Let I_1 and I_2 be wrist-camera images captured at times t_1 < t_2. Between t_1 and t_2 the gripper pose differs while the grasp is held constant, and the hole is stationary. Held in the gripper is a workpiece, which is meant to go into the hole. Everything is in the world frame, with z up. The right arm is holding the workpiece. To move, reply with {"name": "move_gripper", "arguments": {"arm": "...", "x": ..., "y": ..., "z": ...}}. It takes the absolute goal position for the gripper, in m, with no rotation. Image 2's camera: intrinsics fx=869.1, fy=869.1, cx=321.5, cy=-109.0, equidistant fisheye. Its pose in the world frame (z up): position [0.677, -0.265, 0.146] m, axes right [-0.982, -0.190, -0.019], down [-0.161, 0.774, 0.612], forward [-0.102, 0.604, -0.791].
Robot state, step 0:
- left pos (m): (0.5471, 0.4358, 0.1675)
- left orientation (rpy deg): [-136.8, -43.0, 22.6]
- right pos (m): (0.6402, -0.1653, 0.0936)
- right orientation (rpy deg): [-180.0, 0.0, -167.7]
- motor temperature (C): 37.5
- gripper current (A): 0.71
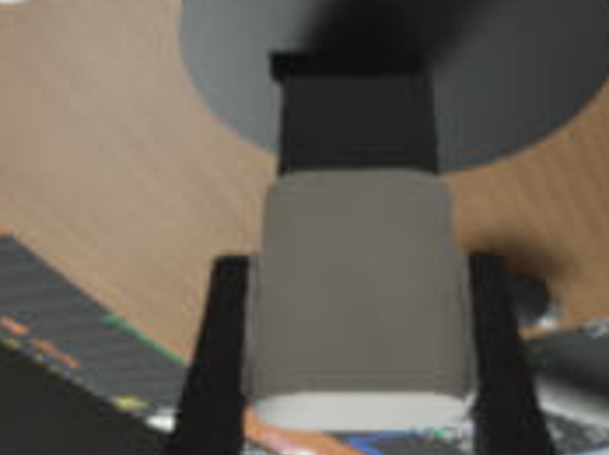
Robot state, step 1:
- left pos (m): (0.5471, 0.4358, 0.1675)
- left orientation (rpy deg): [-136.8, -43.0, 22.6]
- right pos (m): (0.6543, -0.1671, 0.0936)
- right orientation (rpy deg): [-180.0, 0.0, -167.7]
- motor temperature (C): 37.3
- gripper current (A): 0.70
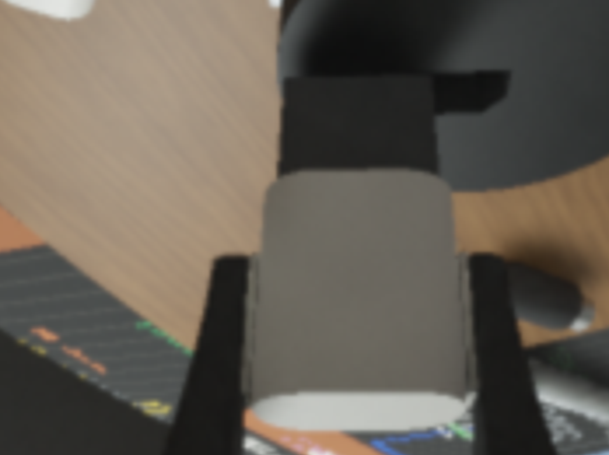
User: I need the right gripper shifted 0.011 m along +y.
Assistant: {"name": "move_gripper", "arguments": {"arm": "right", "x": 0.6543, "y": -0.1561, "z": 0.0936}}
